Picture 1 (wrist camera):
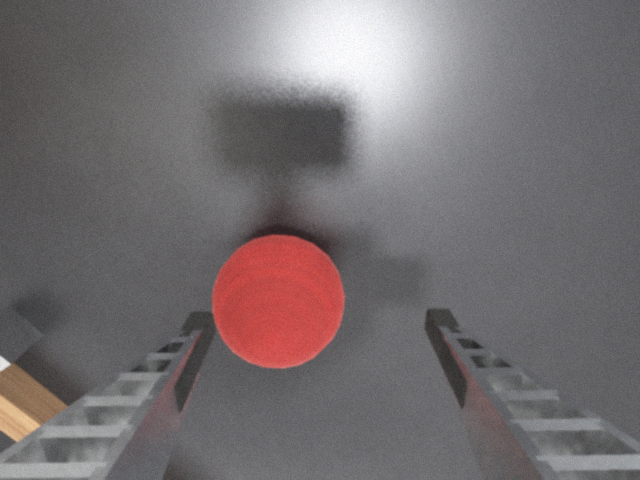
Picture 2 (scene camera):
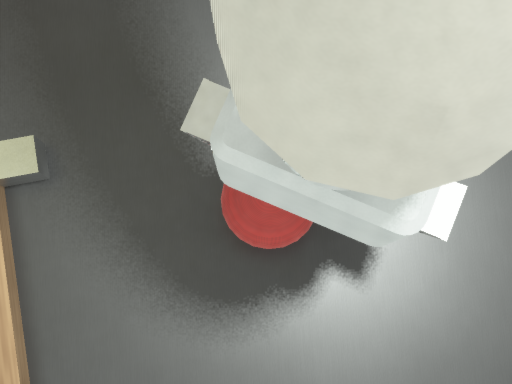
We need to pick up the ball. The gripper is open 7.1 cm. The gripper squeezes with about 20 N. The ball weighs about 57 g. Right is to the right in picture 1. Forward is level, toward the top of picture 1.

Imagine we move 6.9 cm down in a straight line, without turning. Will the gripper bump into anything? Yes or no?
Yes
